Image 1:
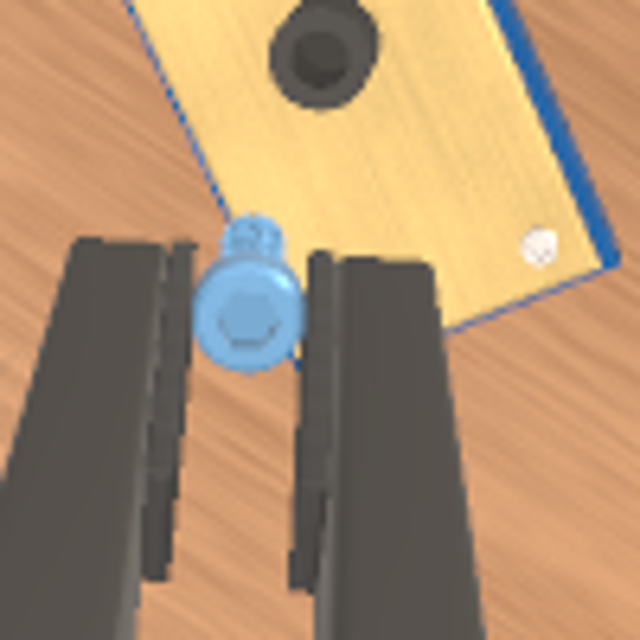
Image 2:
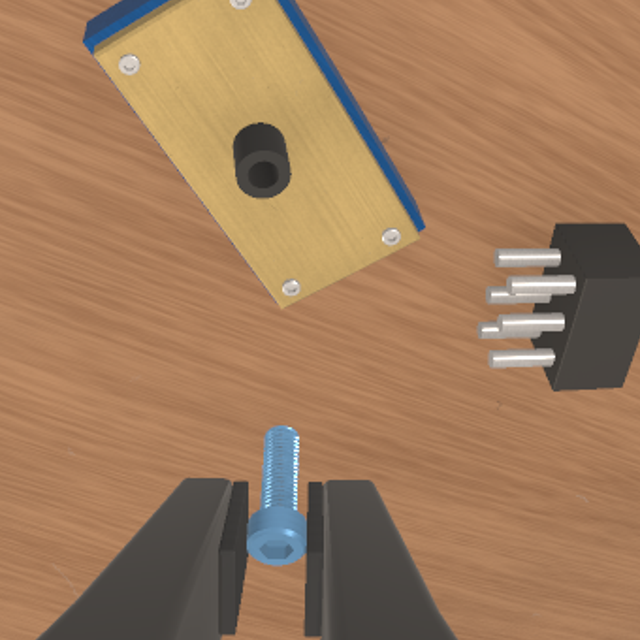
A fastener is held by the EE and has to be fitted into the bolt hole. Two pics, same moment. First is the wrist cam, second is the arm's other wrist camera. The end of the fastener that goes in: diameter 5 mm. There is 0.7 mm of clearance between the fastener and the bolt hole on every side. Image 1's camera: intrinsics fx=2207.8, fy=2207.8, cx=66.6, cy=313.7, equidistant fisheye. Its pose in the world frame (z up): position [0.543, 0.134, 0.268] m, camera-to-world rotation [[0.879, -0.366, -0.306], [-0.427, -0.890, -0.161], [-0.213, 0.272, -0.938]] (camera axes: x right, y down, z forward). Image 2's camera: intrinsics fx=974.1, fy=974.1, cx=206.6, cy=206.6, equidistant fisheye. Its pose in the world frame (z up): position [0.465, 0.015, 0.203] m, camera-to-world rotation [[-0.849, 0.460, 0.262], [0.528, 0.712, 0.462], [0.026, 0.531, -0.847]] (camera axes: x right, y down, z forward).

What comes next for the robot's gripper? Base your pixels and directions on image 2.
Tilt the fastener's tail end 6.6 deg right, pivoting on its tip. Move the fastener 2.7 mm right and 1.8 mm farther from the camera. Then slide it straight in.
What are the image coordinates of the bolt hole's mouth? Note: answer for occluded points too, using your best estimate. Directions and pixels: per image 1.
(319, 59)
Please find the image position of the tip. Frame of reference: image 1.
(253, 243)
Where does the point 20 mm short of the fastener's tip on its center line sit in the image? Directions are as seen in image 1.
(248, 319)
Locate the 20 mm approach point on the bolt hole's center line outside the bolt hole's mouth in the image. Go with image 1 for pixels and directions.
(299, 91)
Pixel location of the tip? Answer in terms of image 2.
(282, 436)
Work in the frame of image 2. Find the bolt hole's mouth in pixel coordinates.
(263, 175)
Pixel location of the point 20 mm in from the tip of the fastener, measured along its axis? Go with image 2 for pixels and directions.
(276, 547)
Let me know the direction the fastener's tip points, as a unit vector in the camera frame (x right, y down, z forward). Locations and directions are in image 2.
[0.09, -0.53, 0.84]
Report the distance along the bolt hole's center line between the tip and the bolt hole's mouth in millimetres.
75.7 mm
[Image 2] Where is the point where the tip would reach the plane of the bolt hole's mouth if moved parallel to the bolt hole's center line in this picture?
(249, 169)
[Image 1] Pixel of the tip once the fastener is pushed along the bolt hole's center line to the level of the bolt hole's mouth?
(345, 76)
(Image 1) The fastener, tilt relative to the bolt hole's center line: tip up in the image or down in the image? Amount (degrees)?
up, 0.6 deg
